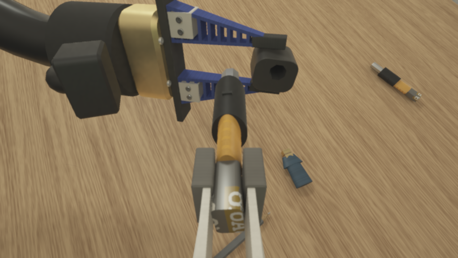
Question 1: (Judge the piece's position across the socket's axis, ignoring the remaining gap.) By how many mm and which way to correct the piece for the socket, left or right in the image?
30.9 mm right
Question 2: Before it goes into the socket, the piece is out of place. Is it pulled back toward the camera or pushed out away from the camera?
Pulled back
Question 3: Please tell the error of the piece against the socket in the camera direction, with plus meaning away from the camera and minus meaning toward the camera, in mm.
-8.1 mm
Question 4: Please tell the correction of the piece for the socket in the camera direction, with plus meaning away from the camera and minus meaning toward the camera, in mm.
+8.1 mm
